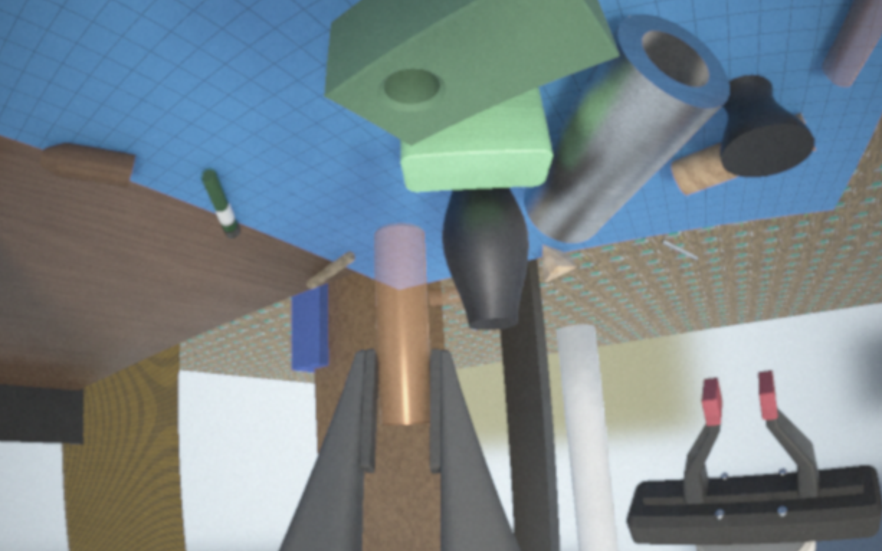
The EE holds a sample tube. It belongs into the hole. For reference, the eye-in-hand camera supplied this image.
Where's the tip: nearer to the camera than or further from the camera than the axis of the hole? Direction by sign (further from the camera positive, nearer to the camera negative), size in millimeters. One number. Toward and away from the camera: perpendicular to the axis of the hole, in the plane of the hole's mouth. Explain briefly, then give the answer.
Tip at (399, 231), hole at (412, 91)
Gap along the axis ≈ 36.3 mm
Pushed straight in, it lands at (396, 124)
Its miss has a component of 32.6 px further from the camera
Scale that way ≈ 2.14 px/mm
Offset = 32.6 / 2.14 = 15.2 mm
Final answer: 15.2

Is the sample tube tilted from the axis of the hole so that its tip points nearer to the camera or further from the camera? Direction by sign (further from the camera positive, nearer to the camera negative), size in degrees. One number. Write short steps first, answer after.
If it were straight, the sample tube would be seen about 65° from end-on
It's seen about 70° from end-on
Its back end leans 70 - 65 = 5° further from the camera, so its tip points nearer to the camera
Final answer: -5

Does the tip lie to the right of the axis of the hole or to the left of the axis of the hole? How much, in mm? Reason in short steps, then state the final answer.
Tip at (399, 231), hole at (412, 91)
Gap along the axis ≈ 36.3 mm
Pushed straight in, it lands at (396, 124)
Its miss has a component of 16.9 px to the left
Scale that way ≈ 3.54 px/mm
Offset = 16.9 / 3.54 = 4.8 mm
Final answer: Left, 4.8 mm

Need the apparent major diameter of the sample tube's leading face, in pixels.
45 px

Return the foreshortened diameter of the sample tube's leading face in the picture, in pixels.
15 px

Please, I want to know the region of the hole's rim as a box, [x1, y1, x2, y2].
[383, 72, 440, 108]

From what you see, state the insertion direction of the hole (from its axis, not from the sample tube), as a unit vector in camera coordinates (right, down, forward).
[-0.06, -0.99, 0.13]

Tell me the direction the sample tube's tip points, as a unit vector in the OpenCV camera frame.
[-0.05, -1.00, 0.04]

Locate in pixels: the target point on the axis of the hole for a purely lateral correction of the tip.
(417, 203)
